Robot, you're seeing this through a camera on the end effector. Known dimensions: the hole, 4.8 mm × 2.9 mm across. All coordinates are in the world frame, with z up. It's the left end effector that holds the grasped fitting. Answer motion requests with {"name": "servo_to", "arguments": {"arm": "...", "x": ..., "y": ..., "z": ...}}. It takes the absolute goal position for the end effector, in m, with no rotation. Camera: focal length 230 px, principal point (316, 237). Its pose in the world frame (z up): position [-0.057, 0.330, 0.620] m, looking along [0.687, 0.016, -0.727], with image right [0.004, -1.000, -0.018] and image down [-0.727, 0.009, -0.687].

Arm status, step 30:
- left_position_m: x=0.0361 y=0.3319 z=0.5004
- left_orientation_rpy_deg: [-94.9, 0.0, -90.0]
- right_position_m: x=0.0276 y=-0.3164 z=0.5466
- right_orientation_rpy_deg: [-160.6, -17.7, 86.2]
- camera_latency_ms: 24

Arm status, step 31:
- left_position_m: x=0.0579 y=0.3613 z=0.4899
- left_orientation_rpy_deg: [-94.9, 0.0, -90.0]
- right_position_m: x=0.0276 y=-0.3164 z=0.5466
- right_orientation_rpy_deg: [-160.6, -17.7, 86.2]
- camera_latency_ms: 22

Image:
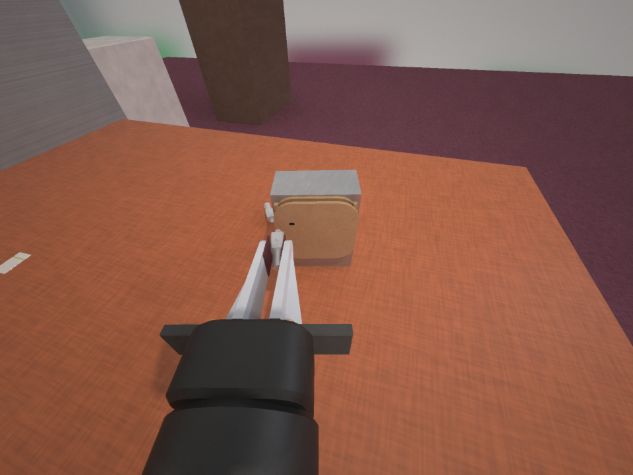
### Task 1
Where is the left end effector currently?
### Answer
x=0.0579 y=0.3613 z=0.4899

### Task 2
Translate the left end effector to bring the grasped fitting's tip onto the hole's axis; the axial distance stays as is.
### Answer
{"name": "servo_to", "arguments": {"arm": "left", "x": 0.0579, "y": 0.3508, "z": 0.4890}}

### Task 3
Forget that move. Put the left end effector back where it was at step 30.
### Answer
{"name": "servo_to", "arguments": {"arm": "left", "x": 0.0361, "y": 0.3319, "z": 0.5004}}

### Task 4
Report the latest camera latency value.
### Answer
22 ms
